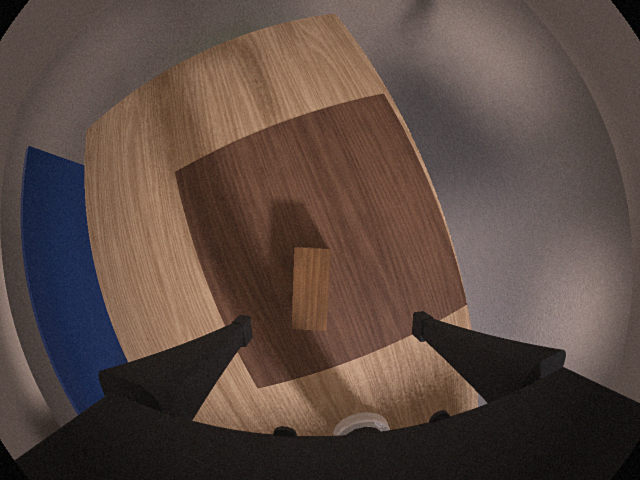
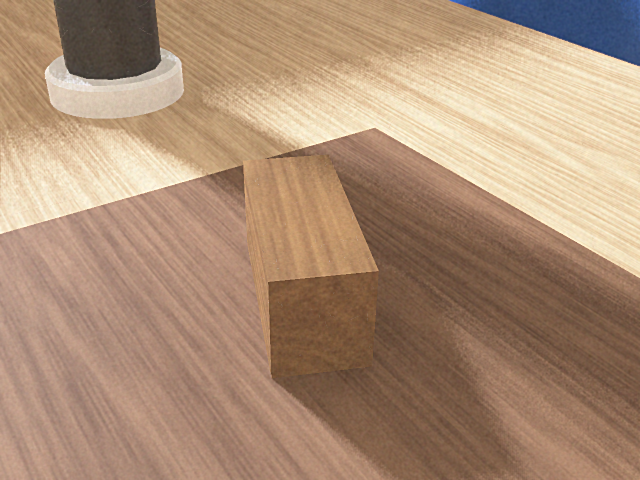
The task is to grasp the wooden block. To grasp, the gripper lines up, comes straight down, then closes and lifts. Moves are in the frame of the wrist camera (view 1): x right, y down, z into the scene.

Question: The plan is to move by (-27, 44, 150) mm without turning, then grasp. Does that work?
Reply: Yes.
